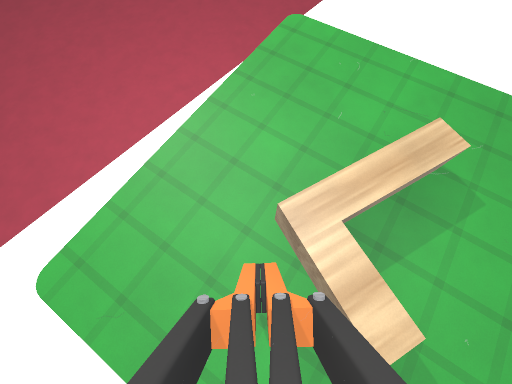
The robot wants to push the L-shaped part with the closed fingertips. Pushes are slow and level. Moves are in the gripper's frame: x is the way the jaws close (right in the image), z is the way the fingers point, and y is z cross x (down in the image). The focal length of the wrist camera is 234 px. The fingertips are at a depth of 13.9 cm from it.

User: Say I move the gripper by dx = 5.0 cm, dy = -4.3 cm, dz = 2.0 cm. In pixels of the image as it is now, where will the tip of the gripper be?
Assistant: (332, 198)

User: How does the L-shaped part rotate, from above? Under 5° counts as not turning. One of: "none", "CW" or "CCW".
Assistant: CW
